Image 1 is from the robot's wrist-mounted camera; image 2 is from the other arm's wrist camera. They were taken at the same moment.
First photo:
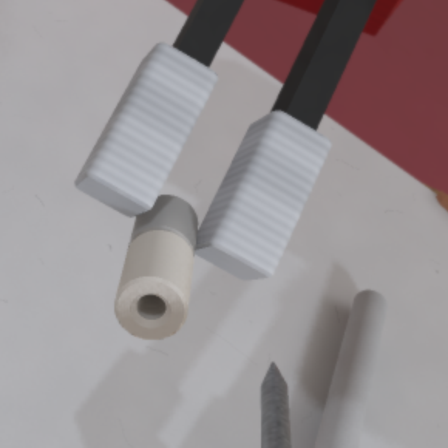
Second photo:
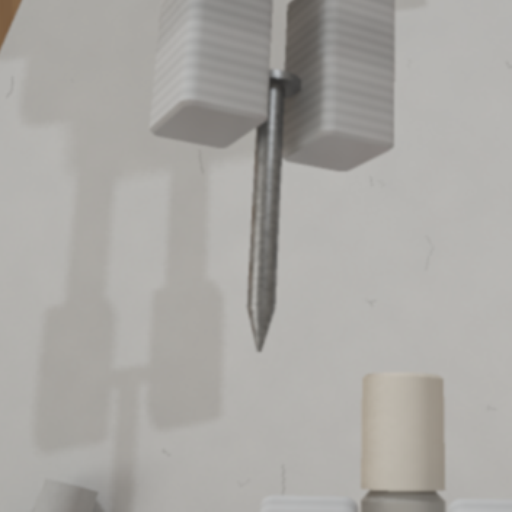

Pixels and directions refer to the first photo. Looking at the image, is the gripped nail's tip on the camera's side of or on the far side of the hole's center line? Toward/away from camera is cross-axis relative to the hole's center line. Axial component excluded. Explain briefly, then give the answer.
The first photo: tip at (273, 363), hole at (150, 310)
The second photo: tip at (259, 352), hole at (402, 375)
Let g be the gap along the axis, d the offset away from the first photo's camera, and s the offset to the right in the first photo
s ≈ 15.7 mm
In the first photo it looks 3.7 mm out along the axis: 0.56 g + 0.82 d - 0.1 s = 3.7
In the second photo it looks 2.4 mm out along the axis: 1.0 g - 0.07 d + 0.04 s = 2.4
Solving: g = 2.1 mm, d = 5.0 mm
=> far side
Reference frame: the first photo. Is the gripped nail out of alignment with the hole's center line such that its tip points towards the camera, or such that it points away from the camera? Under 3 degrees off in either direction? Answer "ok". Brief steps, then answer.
If it were straight, the gripped nail would be seen about 36° from end-on
It's seen about 35° from end-on
Its back end leans 36 - 35 = 1° towards the camera, so its tip points away from the camera
=> ok
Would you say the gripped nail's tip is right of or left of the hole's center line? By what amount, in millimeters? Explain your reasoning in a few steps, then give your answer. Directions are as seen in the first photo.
Tip at (273, 363), hole at (150, 310)
Gap along the axis ≈ 2.2 mm
Pushed straight in, it lands at (272, 352)
Its miss has a component of 125.1 px right
Scale that way ≈ 7.97 px/mm
Offset = 125.1 / 7.97 = 15.7 mm
=> 15.7 mm right
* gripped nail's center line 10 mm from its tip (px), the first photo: (275, 416)
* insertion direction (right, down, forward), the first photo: [0.04, -0.33, 0.94]
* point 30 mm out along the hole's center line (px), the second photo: (402, 128)
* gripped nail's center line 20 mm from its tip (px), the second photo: (267, 181)
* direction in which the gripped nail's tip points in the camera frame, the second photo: [-0.02, 0.96, -0.30]
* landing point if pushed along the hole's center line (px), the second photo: (258, 371)
